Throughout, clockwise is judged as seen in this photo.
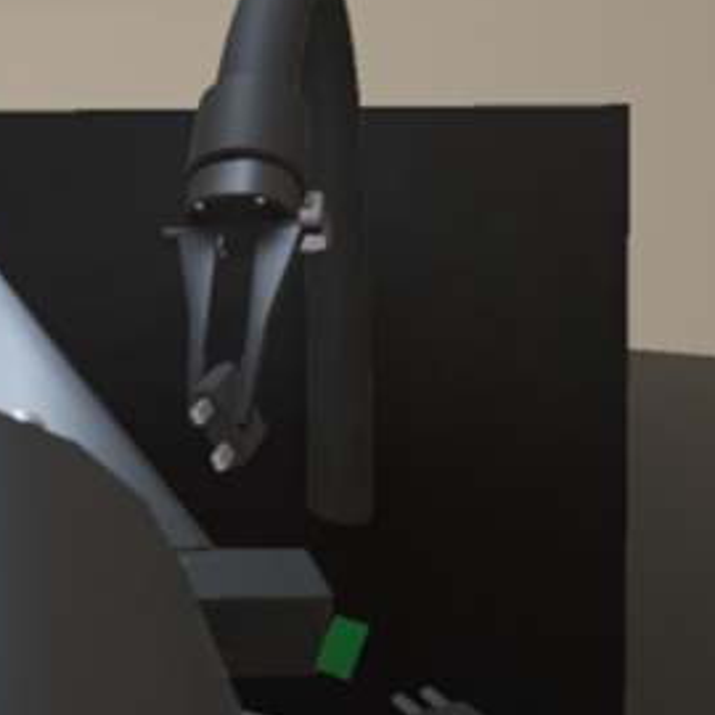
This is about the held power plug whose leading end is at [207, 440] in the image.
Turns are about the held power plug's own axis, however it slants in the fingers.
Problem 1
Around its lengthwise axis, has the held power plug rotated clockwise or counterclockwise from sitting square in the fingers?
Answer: Counterclockwise
